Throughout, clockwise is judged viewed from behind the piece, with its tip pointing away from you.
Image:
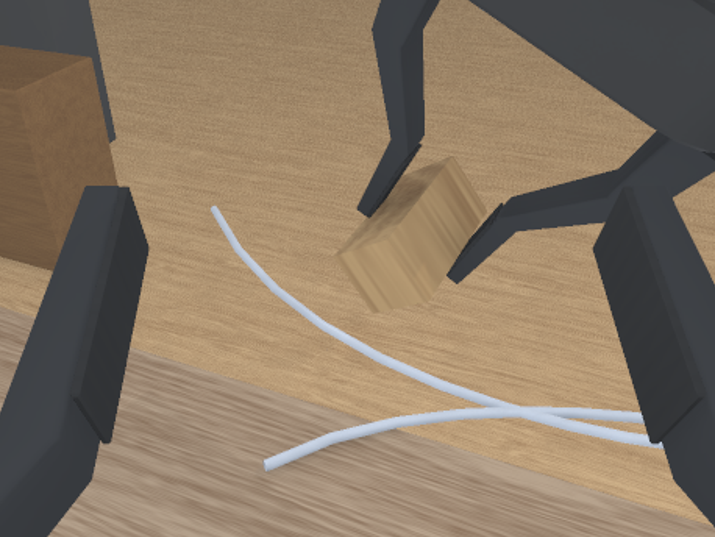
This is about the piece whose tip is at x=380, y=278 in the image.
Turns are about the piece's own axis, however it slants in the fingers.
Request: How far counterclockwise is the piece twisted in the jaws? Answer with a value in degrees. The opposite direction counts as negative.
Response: 27
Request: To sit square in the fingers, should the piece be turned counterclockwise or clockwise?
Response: Clockwise
